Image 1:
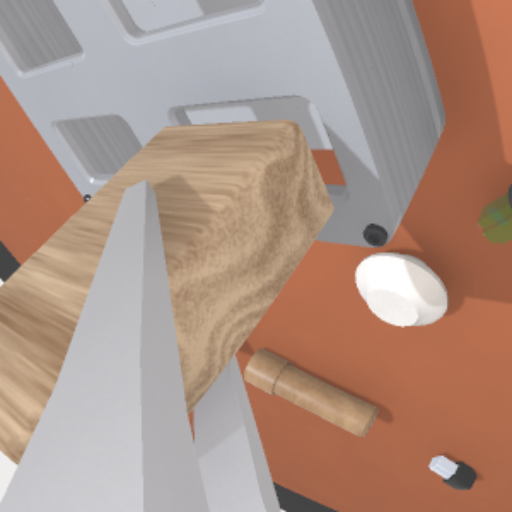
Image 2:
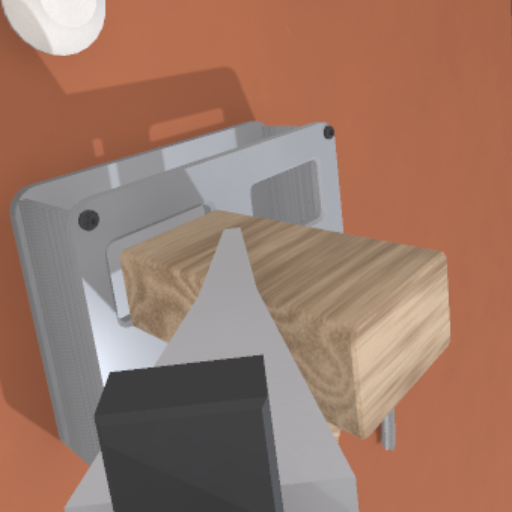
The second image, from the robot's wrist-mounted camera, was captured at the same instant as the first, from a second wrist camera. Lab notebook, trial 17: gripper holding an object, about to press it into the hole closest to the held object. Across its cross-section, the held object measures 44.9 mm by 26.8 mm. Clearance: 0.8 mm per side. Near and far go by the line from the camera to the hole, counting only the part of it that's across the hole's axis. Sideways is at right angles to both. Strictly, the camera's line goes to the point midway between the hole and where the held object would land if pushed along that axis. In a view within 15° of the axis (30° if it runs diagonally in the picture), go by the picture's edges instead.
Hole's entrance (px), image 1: [252, 152]
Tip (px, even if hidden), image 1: [244, 165]
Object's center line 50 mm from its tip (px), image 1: [113, 315]
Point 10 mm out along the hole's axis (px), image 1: [232, 177]
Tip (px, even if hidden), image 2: [178, 264]
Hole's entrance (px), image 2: [170, 260]
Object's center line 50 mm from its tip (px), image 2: [293, 300]
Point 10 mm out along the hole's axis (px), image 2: [189, 266]
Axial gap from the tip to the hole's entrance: 5.4 mm
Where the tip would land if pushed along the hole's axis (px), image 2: [168, 261]
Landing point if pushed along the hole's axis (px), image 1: [255, 152]
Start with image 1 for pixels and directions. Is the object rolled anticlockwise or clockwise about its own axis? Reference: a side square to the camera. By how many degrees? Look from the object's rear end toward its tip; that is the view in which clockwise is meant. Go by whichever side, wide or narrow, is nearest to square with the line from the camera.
Clockwise, 35.8°
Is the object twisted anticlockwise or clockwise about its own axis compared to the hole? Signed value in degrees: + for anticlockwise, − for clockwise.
0.0
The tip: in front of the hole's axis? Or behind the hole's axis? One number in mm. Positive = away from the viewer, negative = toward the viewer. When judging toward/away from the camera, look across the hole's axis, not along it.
-0.6
